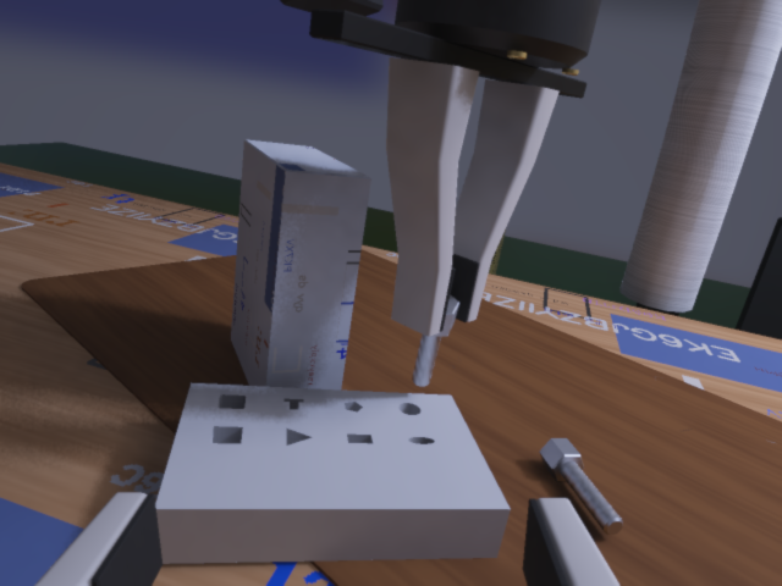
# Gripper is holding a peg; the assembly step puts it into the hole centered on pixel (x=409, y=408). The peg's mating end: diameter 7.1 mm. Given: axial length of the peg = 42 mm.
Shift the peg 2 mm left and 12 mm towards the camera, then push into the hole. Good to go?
Not yet. Tilt the peg's top 21 degrees away from the camera, pivoting on its tip. Then make that move, and guide it straight in.

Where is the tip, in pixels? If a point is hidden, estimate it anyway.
(420, 380)

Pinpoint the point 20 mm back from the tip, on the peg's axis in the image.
(429, 345)

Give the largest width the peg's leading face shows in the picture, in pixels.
14 px

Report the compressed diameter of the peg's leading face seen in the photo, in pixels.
11 px

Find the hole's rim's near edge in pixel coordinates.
(408, 414)

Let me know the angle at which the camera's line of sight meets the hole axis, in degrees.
60 degrees

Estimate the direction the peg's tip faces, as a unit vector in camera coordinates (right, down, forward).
[-0.13, 0.75, 0.65]

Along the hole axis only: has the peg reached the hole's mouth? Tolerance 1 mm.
no

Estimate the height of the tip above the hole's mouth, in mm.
6 mm

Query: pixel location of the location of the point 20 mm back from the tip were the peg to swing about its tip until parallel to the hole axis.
(429, 334)

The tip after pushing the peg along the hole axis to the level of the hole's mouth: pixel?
(417, 394)
